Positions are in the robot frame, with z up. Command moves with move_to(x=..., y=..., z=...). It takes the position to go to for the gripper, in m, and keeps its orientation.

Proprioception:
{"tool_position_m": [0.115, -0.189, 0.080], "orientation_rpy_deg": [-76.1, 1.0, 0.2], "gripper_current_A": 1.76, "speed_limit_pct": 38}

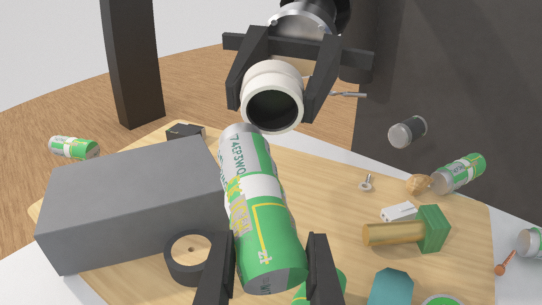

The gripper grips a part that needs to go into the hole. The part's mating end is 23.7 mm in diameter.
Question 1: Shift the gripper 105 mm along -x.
move_to(x=0.010, y=-0.189, z=0.080)
